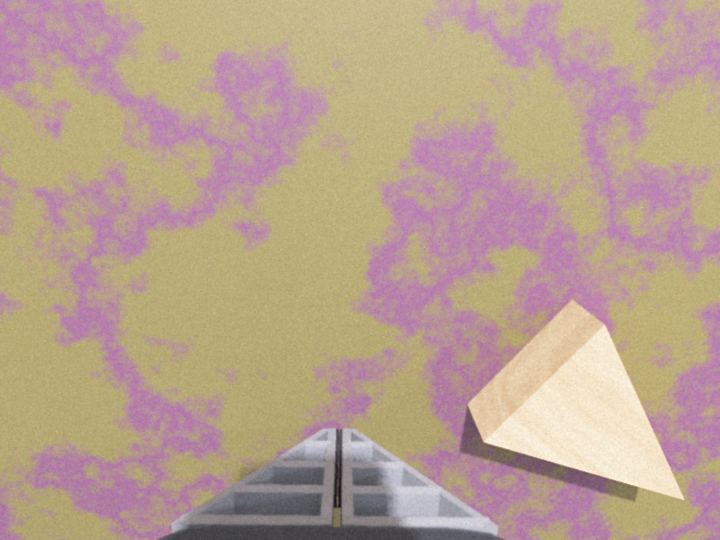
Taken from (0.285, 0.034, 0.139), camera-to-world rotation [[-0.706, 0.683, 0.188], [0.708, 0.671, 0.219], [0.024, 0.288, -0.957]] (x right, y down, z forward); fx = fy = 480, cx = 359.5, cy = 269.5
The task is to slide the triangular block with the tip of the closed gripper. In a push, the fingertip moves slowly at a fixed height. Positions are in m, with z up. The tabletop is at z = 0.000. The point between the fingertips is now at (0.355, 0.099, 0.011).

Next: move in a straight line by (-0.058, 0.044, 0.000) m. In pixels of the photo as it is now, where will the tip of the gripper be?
(571, 410)

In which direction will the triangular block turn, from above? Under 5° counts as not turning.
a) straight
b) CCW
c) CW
a
